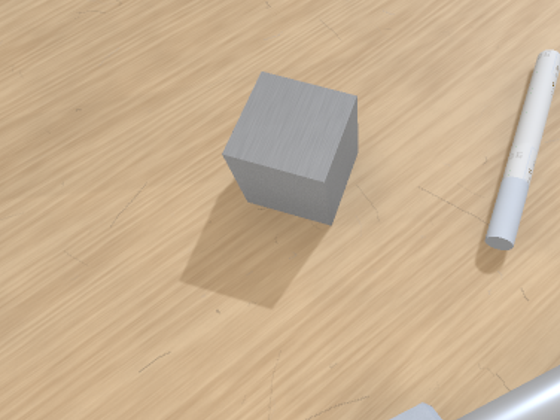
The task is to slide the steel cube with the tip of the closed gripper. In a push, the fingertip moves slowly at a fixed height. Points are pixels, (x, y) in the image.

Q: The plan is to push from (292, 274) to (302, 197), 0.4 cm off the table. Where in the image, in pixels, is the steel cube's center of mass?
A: (298, 152)

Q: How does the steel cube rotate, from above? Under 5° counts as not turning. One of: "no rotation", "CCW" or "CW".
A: no rotation
